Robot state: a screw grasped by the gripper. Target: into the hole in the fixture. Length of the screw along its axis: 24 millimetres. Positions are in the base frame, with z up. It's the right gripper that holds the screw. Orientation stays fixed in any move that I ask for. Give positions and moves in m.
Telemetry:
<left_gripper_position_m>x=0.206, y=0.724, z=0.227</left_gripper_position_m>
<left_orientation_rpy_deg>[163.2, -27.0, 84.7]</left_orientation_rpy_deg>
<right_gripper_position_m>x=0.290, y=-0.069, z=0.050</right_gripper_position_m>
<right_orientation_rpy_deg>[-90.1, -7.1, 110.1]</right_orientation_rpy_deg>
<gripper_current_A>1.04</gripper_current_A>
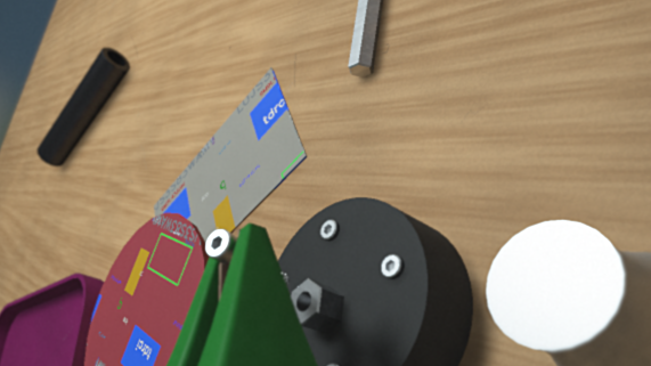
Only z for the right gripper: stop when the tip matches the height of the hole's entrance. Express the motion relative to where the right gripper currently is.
x=0.000, y=0.000, z=-0.007
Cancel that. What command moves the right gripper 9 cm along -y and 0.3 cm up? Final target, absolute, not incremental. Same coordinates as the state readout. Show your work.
Now at x=0.290, y=-0.069, z=0.050
Move by x=0.000, y=-0.090, z=0.003
x: 0.290 + 0.000 = 0.290
y: -0.069 - 0.090 = -0.159
z: 0.050 + 0.003 = 0.053
Answer: x=0.290, y=-0.159, z=0.053
